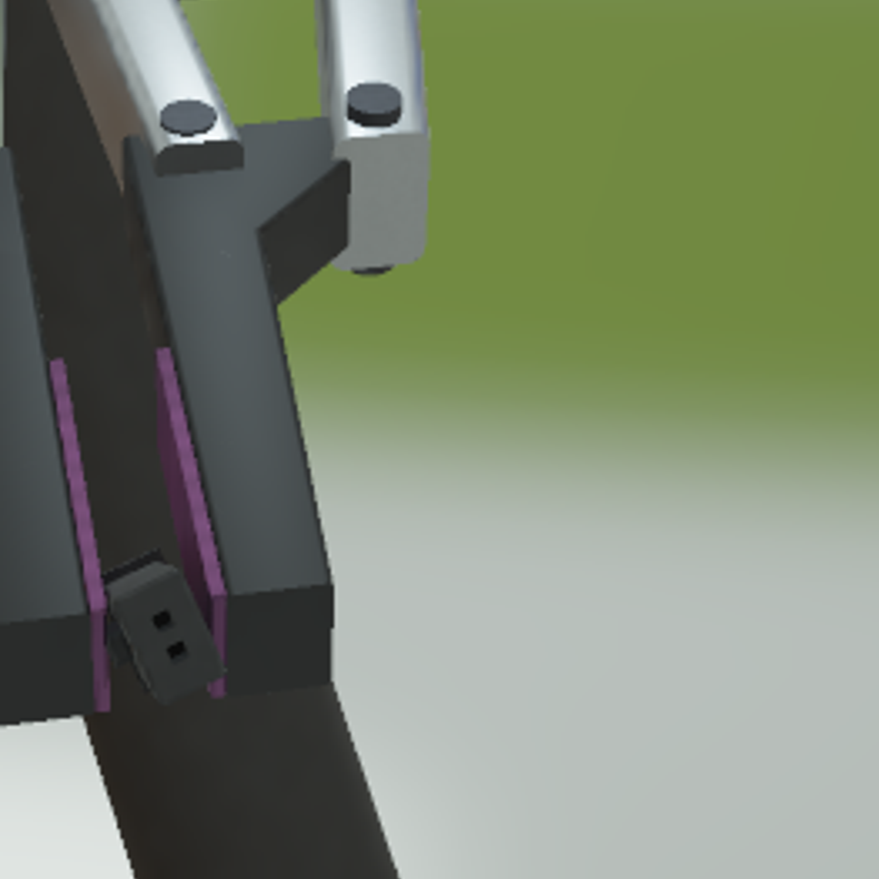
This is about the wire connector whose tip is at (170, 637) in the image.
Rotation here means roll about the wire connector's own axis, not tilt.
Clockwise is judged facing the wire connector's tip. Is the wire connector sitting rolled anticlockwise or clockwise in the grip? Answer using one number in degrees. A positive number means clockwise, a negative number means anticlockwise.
-19

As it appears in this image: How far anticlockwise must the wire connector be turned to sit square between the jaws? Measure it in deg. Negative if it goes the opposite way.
-19
